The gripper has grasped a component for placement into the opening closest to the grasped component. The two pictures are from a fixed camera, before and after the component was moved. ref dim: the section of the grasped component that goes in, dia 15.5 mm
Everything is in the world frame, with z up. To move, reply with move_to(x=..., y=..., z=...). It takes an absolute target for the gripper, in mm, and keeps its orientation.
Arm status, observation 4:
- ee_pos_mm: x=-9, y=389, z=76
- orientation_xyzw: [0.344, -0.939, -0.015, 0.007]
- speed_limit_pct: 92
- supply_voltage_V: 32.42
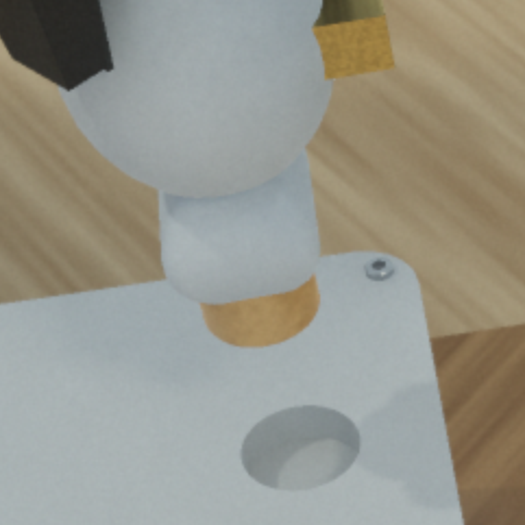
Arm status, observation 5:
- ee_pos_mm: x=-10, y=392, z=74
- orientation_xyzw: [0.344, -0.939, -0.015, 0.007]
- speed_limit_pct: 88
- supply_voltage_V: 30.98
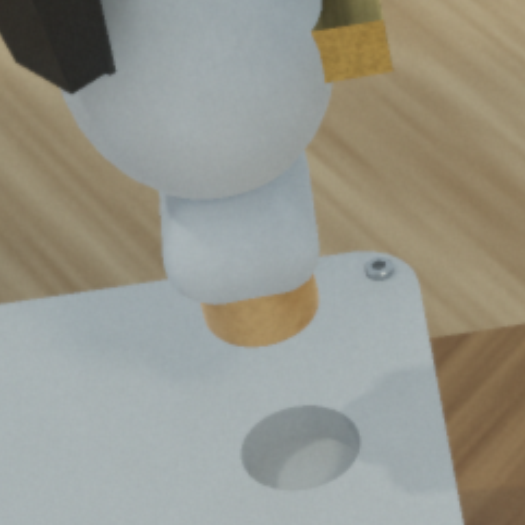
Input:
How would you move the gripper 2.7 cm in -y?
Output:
move_to(x=-10, y=365, z=74)
